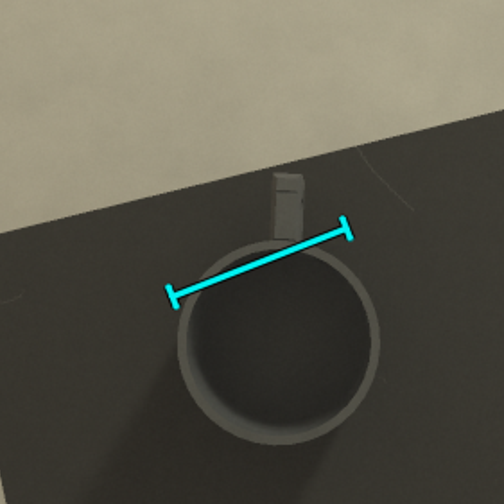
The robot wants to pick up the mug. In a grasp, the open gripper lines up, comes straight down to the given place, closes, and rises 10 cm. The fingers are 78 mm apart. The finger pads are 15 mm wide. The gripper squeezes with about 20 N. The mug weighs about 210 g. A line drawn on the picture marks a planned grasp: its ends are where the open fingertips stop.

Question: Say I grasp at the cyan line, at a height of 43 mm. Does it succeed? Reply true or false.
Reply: true
